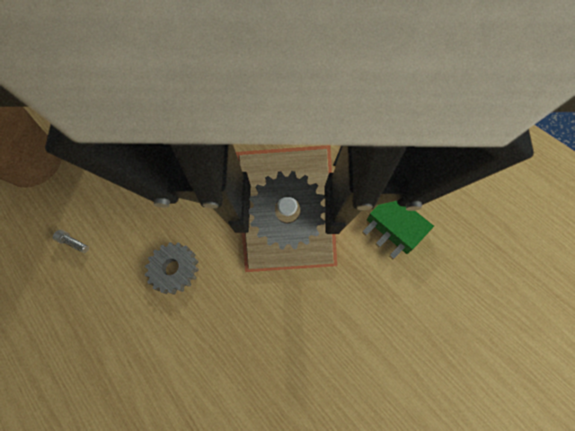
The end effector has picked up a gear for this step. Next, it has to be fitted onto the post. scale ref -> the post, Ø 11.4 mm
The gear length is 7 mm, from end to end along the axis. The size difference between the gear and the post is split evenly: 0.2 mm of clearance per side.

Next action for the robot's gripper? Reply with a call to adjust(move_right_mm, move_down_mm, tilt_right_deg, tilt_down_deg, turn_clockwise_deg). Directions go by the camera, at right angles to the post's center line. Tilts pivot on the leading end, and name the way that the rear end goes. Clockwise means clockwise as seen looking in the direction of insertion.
adjust(-0.1, 0.1, 0, 0, 0)
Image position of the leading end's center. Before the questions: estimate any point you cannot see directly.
[287, 209]
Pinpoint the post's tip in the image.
[287, 206]
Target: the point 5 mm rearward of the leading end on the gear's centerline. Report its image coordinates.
[287, 210]
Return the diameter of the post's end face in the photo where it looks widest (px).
16
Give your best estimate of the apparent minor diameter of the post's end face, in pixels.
16
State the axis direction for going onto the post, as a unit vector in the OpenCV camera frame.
[0.01, -0.09, 1.00]
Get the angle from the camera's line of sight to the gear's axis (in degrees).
3
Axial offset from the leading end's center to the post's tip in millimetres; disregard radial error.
Can't tell exactly when looking along the axis: about 18 to 37 mm. A side view would help.
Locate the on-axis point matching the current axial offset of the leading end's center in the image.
[287, 209]
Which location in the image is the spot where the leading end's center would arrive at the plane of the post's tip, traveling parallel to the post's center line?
[287, 205]
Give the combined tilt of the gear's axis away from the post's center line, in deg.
0
